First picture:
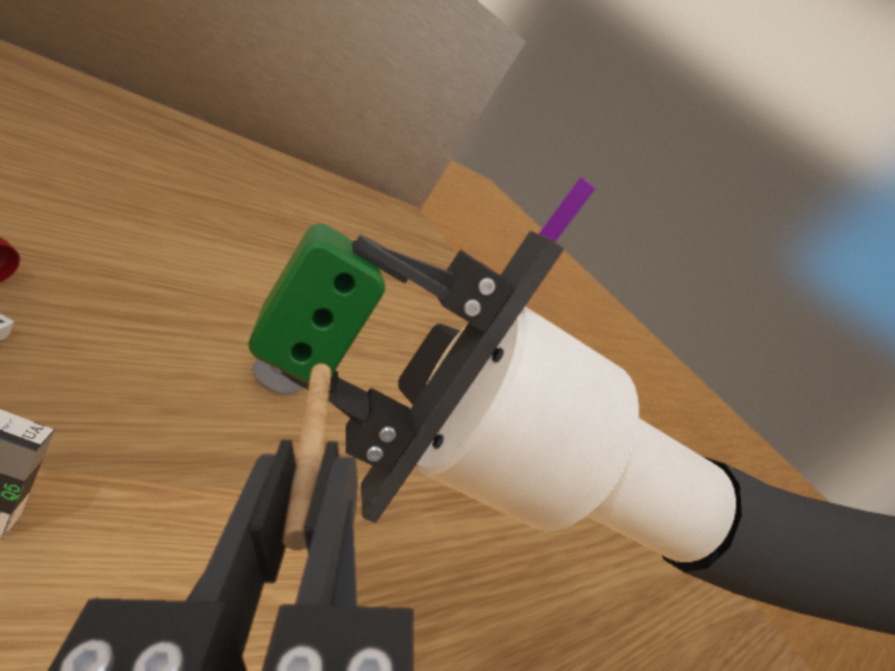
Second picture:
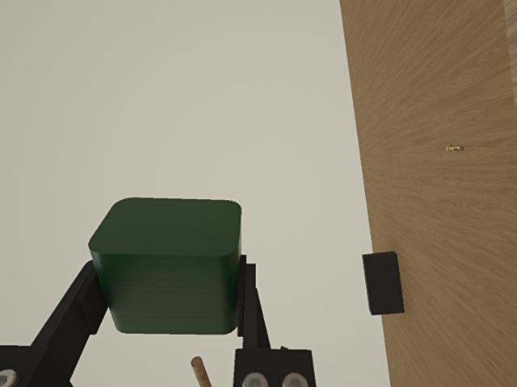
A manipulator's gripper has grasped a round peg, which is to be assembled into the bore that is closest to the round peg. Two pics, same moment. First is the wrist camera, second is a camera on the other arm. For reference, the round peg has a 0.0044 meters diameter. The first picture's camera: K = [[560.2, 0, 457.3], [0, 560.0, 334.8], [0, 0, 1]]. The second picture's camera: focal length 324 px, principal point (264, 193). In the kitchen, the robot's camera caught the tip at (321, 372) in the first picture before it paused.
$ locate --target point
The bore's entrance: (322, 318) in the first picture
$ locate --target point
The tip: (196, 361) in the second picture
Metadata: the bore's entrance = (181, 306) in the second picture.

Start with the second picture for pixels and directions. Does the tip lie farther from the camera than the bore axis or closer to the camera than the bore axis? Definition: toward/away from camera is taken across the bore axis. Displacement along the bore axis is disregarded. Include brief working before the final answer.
The second picture: tip at (196, 361), bore at (181, 306)
The first picture: tip at (321, 372), bore at (322, 318)
Let g be the gap along the axis, d the offset away from the second picture's camera, and s the offset to the right in the second picture
s ≈ 2.6 mm
In the second picture it looks 21.1 mm out along the axis: 0.63 g - 0.77 d + 0.01 s = 21.1
In the first picture it looks 0.1 mm across the axis (right is positive): -0.7 d - 0.71 s = 0.1
Solving: g = 30.1 mm, d = -2.8 mm
=> closer
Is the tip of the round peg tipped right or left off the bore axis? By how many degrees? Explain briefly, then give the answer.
Tip at (196, 361)
10 mm back along its center line: (201, 375)
If it were straight, that would be at (198, 375)
The difference has a component of 3.6 px right
At about 2.6 px/mm, that's 3.6 / 2.6 = 1.4 mm
Its tail end leans asin(1.4 / 10) = 8° that way, so its tip points left
=> left, 8 deg
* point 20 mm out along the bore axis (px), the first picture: (321, 342)
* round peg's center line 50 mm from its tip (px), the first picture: (298, 534)
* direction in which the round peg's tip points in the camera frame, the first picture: [-0.14, -0.46, 0.88]
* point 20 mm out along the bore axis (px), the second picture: (186, 341)
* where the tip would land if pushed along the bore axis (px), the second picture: (189, 311)
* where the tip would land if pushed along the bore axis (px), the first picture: (322, 331)
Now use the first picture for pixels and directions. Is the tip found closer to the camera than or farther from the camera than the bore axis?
farther
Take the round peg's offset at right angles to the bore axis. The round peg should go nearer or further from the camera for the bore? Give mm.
Nearer, 3.8 mm.
